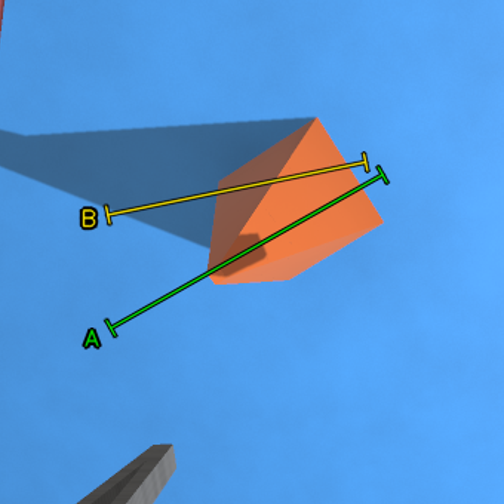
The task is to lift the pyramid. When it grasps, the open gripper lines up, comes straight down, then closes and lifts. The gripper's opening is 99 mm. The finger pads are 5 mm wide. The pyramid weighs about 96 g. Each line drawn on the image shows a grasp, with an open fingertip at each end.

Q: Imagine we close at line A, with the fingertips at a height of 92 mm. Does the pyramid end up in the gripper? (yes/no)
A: yes
